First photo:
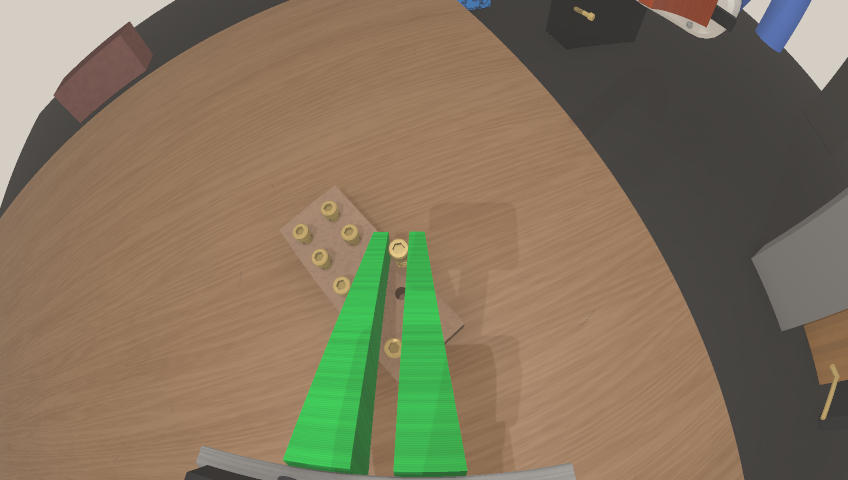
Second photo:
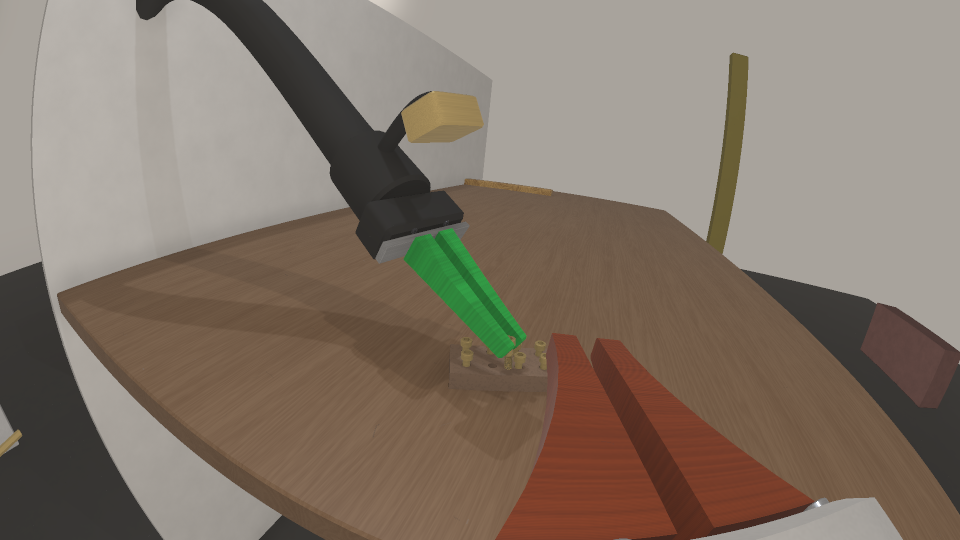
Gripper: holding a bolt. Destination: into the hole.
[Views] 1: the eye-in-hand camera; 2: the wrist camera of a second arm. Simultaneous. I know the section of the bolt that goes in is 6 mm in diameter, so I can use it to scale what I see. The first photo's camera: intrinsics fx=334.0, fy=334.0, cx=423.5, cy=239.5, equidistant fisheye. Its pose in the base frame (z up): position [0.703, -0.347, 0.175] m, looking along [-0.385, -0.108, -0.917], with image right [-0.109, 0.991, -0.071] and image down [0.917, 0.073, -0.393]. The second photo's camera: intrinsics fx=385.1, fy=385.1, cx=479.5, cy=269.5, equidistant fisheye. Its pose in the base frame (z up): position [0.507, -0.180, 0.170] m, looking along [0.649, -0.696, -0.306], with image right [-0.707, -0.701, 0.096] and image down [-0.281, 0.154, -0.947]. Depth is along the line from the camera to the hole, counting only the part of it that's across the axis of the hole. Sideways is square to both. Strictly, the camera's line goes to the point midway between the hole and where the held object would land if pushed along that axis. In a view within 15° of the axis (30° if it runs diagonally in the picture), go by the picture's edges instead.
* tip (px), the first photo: (402, 262)
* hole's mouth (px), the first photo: (401, 293)
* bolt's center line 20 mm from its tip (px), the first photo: (399, 251)
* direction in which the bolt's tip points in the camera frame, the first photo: [0.01, 0.31, 0.95]
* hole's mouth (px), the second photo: (492, 365)
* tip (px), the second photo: (508, 367)
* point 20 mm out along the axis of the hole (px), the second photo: (495, 342)
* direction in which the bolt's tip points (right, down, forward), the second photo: [0.01, 0.95, 0.30]
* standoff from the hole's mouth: 5.5 mm
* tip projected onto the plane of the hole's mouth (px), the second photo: (507, 373)
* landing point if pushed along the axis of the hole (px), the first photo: (403, 266)
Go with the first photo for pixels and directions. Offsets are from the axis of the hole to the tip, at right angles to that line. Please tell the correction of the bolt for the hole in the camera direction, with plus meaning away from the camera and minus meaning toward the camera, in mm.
-12.7 mm
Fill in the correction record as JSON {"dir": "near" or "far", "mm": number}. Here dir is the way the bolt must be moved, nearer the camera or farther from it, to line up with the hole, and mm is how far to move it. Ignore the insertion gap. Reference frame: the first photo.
{"dir": "near", "mm": 12.7}
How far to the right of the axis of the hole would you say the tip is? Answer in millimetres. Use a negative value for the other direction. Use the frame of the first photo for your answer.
6.8
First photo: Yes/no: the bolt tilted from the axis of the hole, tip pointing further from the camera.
yes
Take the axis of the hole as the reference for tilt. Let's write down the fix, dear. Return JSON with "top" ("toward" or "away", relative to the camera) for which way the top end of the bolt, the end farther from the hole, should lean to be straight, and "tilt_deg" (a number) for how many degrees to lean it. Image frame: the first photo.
{"top": "away", "tilt_deg": 6}
